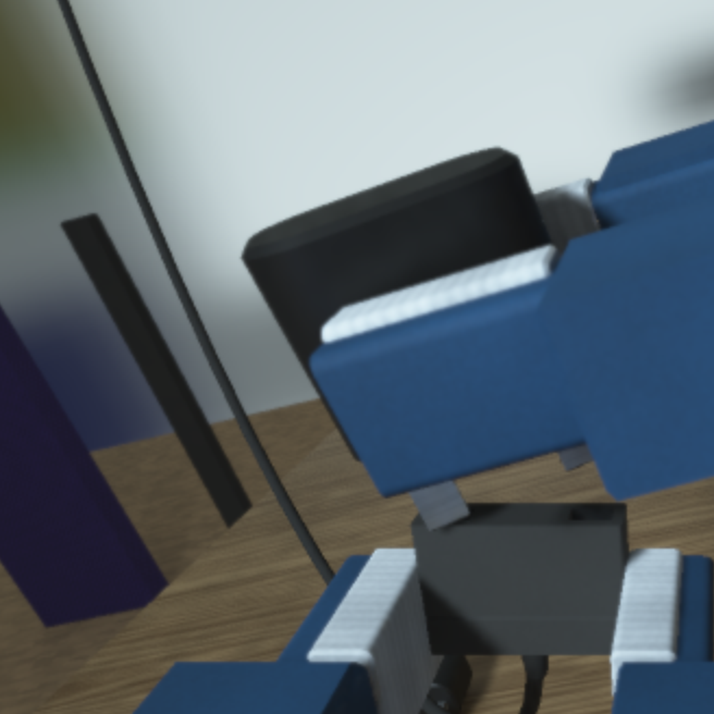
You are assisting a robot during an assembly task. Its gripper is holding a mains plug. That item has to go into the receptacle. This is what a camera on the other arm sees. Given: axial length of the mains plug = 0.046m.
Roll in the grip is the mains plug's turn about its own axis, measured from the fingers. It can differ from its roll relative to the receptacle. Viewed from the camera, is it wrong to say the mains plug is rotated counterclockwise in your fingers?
No

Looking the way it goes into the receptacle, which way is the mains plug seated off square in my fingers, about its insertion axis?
Counterclockwise

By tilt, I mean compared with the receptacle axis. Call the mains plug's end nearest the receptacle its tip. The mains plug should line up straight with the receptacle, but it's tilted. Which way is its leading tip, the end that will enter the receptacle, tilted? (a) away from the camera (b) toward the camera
a

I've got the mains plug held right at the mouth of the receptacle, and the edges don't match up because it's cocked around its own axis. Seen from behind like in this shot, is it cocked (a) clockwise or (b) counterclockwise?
b

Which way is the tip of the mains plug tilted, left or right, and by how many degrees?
Right, 17 degrees

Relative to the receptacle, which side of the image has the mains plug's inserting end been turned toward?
Right

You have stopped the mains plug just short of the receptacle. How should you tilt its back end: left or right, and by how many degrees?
Right, 17°
